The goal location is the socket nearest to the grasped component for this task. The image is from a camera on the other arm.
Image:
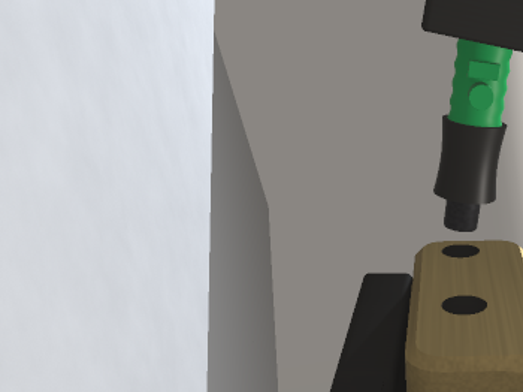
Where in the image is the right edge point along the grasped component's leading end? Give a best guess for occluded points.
[477, 228]
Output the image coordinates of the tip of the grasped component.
[460, 226]
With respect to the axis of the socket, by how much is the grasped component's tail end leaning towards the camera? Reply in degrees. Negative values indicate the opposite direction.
0
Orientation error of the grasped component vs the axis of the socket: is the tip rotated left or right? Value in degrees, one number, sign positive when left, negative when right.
8
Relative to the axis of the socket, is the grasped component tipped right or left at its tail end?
Right
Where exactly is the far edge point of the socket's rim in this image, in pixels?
[460, 244]
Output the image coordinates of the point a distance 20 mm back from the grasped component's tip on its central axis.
[473, 129]
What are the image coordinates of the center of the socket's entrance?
[460, 250]
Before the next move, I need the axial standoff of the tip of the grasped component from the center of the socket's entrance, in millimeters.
5.3
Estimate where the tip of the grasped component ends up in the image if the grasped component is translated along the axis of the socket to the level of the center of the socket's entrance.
[460, 250]
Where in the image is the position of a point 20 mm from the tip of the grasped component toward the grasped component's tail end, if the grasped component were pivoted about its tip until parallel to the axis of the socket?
[459, 128]
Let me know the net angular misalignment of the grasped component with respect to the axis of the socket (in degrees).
8
